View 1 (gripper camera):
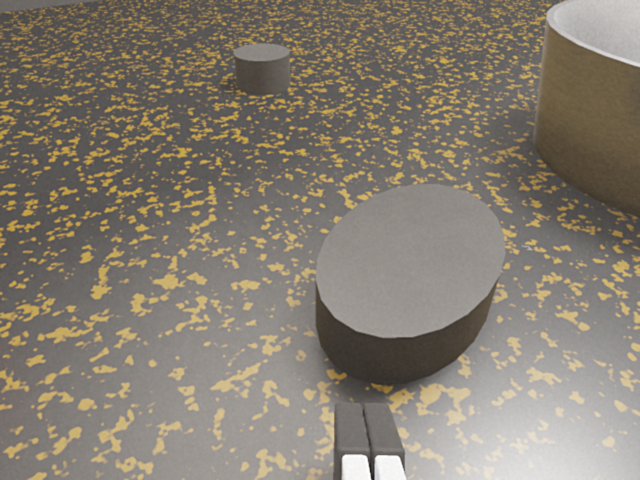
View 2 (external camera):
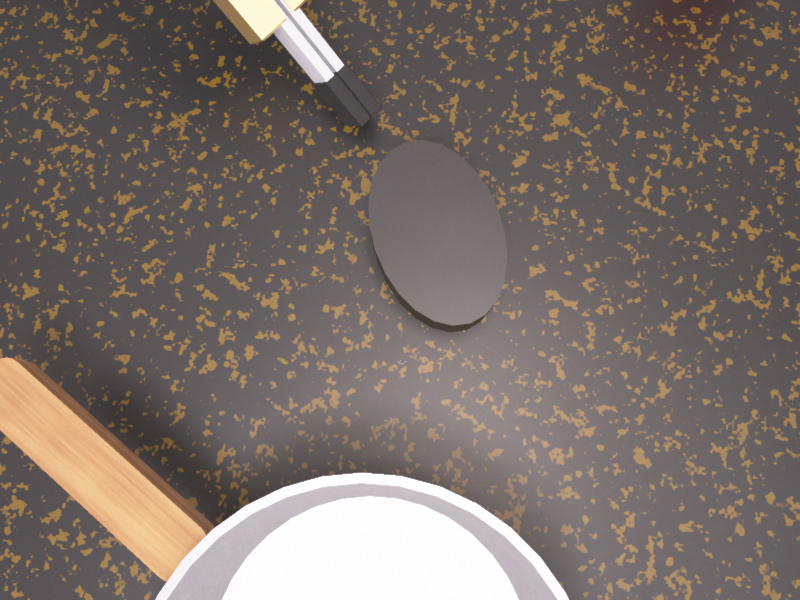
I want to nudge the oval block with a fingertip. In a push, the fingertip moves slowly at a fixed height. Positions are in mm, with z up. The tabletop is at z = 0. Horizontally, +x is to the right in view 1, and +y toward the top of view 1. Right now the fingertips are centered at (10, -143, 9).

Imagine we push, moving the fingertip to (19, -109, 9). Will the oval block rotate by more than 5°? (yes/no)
no
